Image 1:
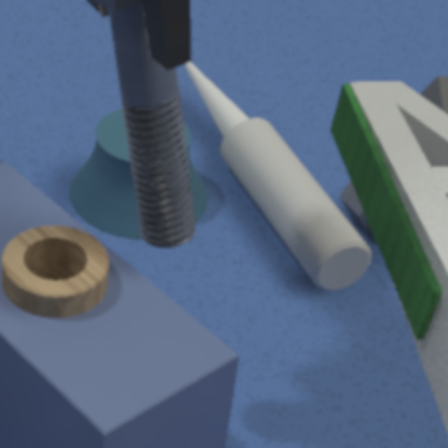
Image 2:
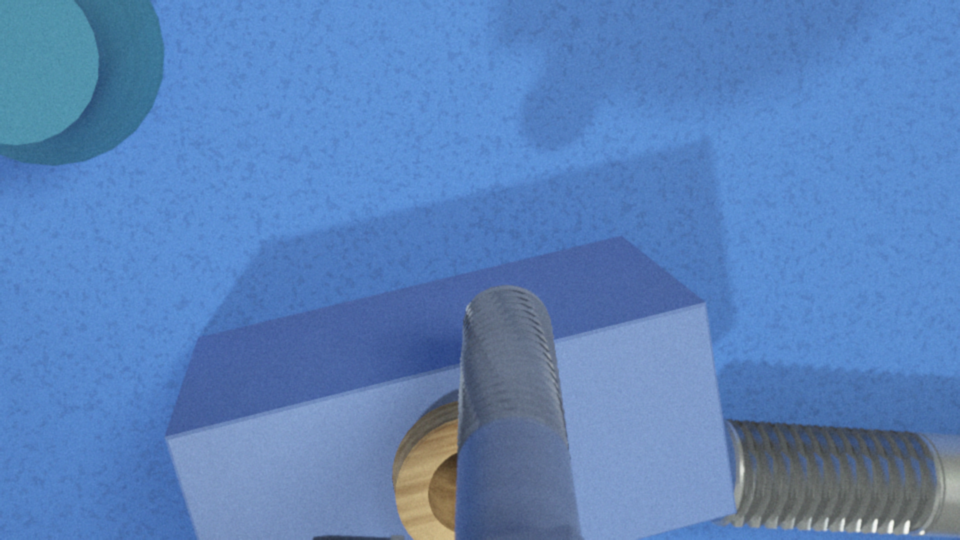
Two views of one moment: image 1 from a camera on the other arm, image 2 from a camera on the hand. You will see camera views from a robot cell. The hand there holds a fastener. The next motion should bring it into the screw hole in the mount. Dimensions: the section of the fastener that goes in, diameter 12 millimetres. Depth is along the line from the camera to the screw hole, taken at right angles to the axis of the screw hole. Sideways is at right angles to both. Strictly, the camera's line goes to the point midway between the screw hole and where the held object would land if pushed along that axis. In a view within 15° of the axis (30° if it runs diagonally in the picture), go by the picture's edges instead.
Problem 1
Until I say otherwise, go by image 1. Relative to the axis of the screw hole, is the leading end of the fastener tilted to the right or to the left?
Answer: Right
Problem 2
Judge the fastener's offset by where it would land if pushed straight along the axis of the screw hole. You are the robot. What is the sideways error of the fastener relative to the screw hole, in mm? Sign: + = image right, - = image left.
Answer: +23.4 mm
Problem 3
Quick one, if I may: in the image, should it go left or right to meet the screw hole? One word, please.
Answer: left
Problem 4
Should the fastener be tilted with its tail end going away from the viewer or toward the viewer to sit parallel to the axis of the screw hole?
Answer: Toward
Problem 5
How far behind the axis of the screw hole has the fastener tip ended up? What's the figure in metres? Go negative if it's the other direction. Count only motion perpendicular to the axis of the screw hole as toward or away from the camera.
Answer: 0.0093
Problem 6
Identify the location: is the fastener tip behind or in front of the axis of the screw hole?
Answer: Behind
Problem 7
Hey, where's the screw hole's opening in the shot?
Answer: (55, 258)
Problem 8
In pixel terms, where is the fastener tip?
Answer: (168, 233)
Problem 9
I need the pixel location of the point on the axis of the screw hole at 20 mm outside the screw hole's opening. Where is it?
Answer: (57, 184)
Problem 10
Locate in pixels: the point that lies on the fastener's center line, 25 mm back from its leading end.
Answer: (155, 134)
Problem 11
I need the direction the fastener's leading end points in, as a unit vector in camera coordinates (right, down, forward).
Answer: [0.18, 0.81, 0.56]
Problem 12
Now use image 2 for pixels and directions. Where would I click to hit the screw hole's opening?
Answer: (475, 491)
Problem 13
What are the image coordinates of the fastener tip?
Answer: (506, 323)
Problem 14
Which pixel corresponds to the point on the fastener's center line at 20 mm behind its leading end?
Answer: (510, 396)
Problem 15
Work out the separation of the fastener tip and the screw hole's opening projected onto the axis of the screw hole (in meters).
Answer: 0.0012
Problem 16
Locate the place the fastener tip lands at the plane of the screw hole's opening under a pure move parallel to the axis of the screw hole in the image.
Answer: (505, 321)
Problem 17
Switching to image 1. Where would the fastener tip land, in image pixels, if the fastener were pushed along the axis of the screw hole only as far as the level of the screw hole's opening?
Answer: (168, 237)
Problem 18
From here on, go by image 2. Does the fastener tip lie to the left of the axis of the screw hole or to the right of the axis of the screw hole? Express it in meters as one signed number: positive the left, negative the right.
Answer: -0.0128
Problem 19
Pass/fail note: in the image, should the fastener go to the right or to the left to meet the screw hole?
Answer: To the left
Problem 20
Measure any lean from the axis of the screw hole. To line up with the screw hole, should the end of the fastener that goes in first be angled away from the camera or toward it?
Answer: away
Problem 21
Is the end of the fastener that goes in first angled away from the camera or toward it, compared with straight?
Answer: toward
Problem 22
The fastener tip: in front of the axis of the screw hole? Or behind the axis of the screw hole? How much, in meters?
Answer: 0.0217 m in front
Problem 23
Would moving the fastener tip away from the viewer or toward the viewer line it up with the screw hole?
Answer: Away
